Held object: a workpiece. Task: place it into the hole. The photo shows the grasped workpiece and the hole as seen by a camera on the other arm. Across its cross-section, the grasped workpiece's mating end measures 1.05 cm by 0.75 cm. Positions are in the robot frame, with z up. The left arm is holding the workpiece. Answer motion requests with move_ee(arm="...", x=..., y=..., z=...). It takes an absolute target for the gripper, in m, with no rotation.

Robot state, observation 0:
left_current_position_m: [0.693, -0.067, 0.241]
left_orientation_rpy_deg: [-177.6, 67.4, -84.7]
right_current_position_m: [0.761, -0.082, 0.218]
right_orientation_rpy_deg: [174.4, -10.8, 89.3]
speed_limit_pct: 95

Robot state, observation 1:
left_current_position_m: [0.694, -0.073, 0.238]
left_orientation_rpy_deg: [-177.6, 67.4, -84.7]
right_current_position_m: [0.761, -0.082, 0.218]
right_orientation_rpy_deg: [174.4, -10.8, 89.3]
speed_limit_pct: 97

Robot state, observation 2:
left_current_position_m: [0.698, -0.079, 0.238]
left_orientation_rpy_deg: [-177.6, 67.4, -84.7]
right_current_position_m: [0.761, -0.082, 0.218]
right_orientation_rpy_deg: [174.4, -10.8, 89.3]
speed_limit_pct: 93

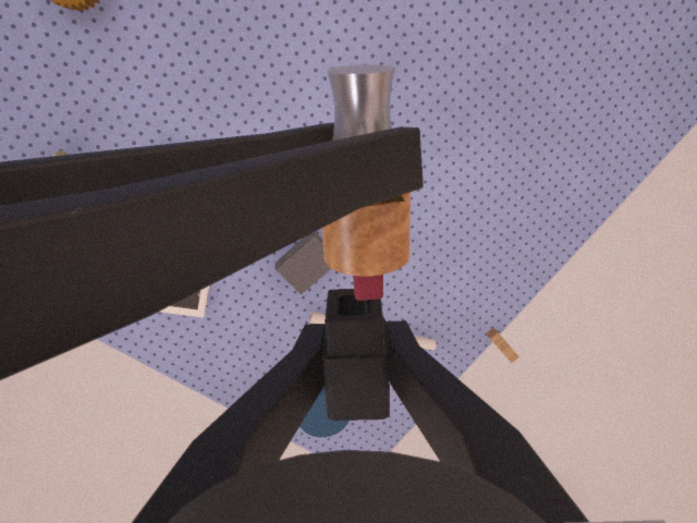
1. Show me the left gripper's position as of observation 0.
[0.693, -0.067, 0.241]
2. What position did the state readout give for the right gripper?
[0.761, -0.082, 0.218]
